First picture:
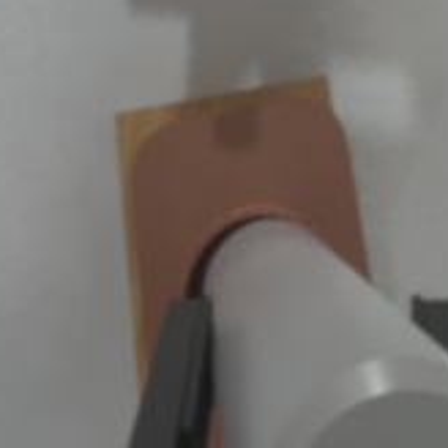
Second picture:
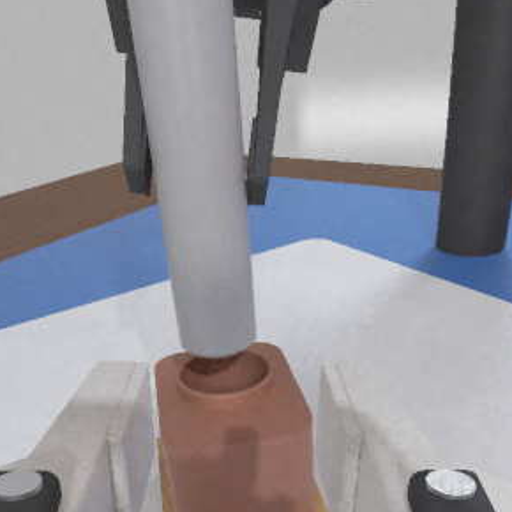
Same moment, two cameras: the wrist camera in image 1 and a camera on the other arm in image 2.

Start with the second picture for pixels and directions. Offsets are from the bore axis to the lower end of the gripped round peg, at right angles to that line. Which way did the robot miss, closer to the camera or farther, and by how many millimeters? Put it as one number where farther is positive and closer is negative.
-3.5 mm
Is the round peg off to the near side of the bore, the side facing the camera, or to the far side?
near
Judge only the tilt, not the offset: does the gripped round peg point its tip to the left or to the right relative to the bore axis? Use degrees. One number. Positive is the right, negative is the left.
0
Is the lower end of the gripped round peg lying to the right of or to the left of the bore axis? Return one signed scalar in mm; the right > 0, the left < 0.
-0.9
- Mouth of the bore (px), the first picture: (260, 298)
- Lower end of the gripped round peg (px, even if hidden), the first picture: (269, 291)
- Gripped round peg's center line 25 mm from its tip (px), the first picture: (283, 318)
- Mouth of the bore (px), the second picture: (224, 370)
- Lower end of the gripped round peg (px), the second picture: (218, 342)
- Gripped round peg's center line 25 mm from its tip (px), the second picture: (210, 272)
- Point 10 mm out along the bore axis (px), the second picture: (221, 345)
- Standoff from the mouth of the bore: 12.9 mm
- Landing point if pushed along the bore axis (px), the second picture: (222, 375)
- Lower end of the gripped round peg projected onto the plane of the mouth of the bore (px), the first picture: (263, 280)
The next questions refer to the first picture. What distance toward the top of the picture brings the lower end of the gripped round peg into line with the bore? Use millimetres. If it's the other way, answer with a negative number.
-3.5
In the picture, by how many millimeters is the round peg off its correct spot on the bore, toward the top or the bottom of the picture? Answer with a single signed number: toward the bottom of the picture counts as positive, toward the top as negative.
-3.5 mm
